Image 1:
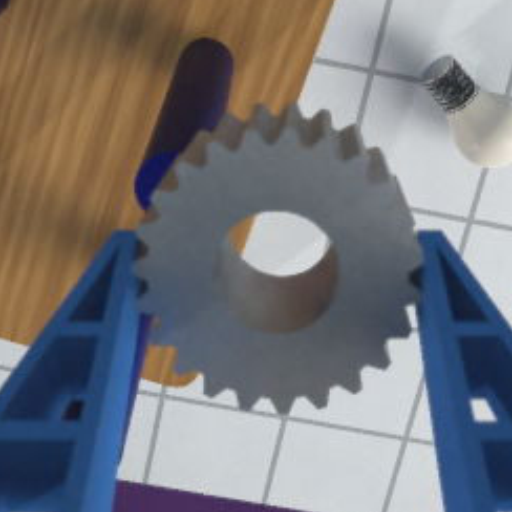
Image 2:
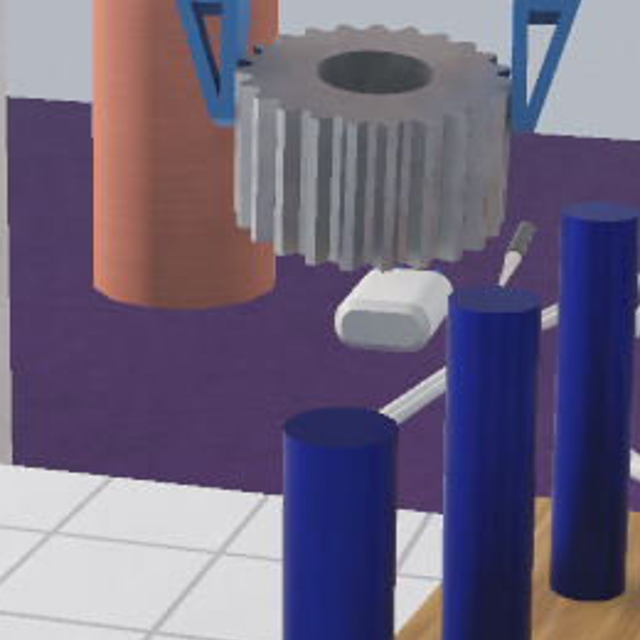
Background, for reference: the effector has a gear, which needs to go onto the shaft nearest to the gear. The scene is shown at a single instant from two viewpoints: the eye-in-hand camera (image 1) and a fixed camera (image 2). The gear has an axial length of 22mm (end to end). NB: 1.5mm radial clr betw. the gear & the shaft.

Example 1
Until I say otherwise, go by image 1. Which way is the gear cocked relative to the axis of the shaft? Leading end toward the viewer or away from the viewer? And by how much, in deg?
11° away
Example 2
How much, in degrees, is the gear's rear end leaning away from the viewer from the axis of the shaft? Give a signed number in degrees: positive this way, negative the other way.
-11
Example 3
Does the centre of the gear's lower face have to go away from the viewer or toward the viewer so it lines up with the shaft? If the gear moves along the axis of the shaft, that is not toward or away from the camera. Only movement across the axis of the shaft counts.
away
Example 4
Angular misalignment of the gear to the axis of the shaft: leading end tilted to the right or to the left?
right
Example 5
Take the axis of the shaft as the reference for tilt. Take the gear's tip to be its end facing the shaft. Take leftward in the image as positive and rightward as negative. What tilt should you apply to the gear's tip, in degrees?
3°
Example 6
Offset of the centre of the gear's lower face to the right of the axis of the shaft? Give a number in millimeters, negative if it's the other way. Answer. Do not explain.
18.4
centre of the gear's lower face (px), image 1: [281, 224]
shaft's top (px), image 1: [174, 188]
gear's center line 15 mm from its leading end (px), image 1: [278, 256]
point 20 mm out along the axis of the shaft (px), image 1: [158, 247]
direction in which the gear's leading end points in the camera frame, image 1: [0.03, -0.08, 1.00]
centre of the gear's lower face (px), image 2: [369, 210]
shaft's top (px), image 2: [494, 299]
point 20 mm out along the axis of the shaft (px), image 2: [498, 166]
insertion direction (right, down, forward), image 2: [-0.02, 0.98, 0.17]
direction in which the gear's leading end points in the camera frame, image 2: [-0.05, 0.93, 0.36]
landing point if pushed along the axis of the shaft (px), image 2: [368, 295]
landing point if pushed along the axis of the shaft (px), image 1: [281, 187]
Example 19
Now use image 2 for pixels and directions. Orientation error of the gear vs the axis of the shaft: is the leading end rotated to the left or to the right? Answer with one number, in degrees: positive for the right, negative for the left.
-2
